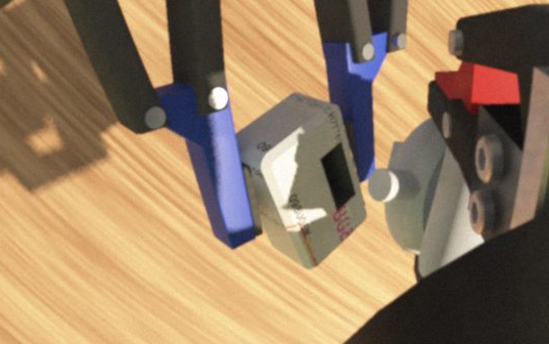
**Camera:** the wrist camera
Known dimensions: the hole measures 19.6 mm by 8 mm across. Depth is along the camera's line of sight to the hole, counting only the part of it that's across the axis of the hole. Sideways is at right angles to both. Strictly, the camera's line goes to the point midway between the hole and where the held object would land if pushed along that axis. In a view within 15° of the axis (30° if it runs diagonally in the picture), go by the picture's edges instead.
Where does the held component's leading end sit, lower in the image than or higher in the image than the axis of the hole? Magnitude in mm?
7.6 mm higher
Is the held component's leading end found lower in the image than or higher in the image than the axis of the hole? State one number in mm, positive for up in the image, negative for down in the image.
7.6
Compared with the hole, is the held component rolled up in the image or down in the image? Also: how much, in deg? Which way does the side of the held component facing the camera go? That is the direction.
40.4° up
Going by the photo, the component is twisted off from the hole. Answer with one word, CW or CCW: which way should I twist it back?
CCW
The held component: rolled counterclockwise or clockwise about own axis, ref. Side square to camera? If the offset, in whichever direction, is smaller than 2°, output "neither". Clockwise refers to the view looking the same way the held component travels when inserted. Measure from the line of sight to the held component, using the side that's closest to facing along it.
Counterclockwise
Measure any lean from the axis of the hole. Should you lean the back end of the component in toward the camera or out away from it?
away
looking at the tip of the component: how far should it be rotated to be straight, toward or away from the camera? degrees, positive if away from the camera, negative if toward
-9.0°
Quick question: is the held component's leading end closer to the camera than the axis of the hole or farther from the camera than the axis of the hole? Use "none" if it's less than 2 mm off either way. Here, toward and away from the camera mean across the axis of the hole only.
Farther
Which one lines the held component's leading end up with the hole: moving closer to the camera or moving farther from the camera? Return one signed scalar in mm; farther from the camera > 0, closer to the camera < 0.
-11.7
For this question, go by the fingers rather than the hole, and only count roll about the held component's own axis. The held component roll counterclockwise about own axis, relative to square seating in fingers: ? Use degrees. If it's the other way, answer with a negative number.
-21.9
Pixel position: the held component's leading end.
(393, 170)
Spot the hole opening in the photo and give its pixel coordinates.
(339, 177)
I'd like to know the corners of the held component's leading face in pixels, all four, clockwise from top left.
(393, 141), (406, 143), (392, 198), (379, 198)
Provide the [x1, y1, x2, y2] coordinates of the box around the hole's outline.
[320, 141, 355, 211]
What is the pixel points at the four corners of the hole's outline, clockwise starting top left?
(320, 159), (341, 141), (355, 194), (337, 211)
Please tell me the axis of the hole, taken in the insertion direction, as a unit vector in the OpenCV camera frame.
[-0.69, -0.17, 0.70]
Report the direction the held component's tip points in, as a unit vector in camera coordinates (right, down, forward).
[-0.60, -0.09, 0.80]
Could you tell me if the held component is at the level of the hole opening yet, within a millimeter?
No
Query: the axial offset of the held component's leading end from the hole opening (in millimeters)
7.5
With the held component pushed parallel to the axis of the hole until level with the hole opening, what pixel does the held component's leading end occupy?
(372, 162)
